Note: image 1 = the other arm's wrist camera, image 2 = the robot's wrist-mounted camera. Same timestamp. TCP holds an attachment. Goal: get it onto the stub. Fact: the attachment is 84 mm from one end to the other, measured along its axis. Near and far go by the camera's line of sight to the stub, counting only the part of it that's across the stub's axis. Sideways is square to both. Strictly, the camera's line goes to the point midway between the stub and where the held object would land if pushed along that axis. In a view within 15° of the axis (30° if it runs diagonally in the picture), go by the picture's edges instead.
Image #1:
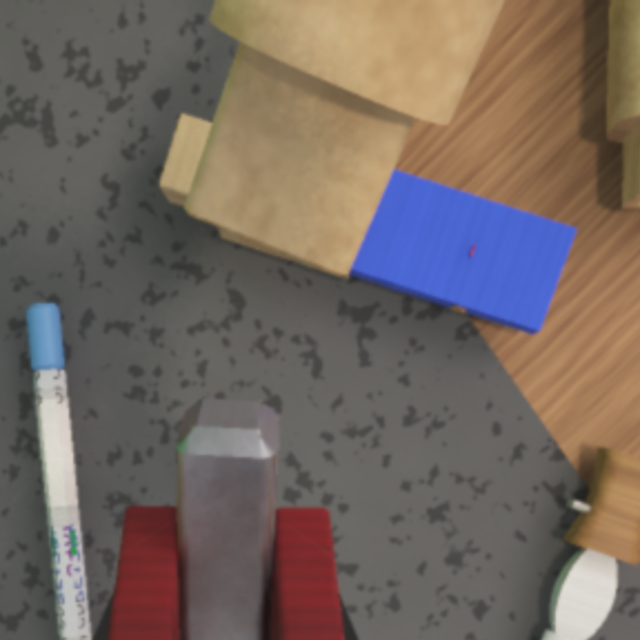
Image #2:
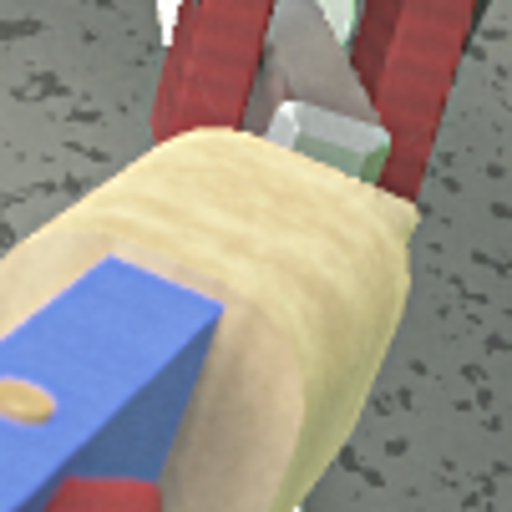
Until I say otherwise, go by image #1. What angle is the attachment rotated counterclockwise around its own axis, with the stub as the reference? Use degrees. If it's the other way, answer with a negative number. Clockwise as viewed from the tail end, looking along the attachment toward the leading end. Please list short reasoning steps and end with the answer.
Across its leading end, its midline runs from (190, 193) to (345, 256)
Matched to the stub, that would run from (190, 193) to (345, 256)
So it's rolled about 0°
=> 0

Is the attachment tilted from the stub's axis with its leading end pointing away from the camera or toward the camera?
toward

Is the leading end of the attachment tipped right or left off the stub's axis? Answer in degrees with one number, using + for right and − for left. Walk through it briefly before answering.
Leading end at (269, 225)
10 mm back along its center line: (311, 115)
If it were straight, that would be at (273, 109)
The difference has a component of 38.8 px right
At about 11.56 px/mm, that's 38.8 / 11.56 = 3.4 mm
Its tail end leans asin(3.4 / 10) = 20° that way, so its leading end points left
=> -20

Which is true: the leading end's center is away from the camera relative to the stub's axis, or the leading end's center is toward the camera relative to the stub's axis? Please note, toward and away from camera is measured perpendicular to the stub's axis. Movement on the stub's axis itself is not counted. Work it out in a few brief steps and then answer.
Image #1: leading end at (269, 225), stub at (229, 413)
Image #2: leading end at (290, 258), stub at (319, 177)
Let g be the gap along the axis, d the offset away from image #1's camera, and s the offset to the right in image #1
s ≈ 3.4 mm
In image #1 it looks 17.1 mm out along the axis: 0.88 g + 0.47 d - 0.01 s = 17.1
In image #2 it looks -4.1 mm across the axis (right is positive): -0.62 d - 0.79 s = -4.1
Solving: g = 18.3 mm, d = 2.3 mm
=> away
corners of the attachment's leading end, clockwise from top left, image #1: (199, 176), (344, 236), (347, 280), (181, 212)
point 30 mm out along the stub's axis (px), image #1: (233, 90)
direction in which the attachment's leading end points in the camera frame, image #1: [-0.35, 0.79, 0.50]
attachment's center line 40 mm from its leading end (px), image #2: (122, 424)
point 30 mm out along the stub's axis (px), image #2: (362, 288)
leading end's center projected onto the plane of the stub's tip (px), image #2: (270, 194)
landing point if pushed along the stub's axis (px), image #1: (262, 403)

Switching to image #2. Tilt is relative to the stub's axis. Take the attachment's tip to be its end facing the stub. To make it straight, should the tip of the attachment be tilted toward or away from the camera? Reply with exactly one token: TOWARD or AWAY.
TOWARD
